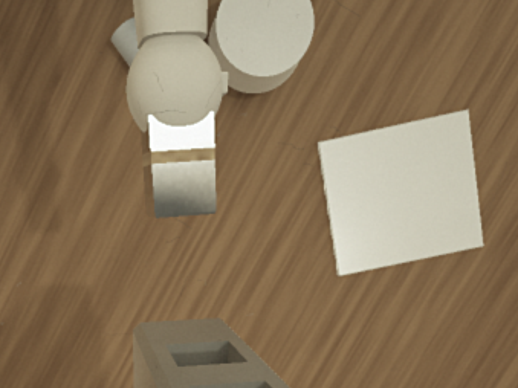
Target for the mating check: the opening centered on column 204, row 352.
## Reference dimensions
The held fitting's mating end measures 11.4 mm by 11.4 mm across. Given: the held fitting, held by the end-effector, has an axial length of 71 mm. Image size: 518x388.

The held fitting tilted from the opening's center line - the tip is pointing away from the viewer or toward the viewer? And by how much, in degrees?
Toward, 3°
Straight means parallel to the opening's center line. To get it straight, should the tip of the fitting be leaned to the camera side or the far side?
Lean it 3° to the far side.
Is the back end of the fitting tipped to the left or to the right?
left
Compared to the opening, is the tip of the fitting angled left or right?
Right.
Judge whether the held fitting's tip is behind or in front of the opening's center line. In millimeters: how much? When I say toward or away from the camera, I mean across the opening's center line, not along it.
Behind, 8.6 mm
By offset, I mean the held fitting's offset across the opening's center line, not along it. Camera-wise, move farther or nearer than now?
Nearer
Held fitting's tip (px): [179, 215]
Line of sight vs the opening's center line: 71°
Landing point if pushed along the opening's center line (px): [179, 339]
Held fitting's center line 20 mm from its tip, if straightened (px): [180, 101]
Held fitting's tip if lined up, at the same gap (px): [207, 219]
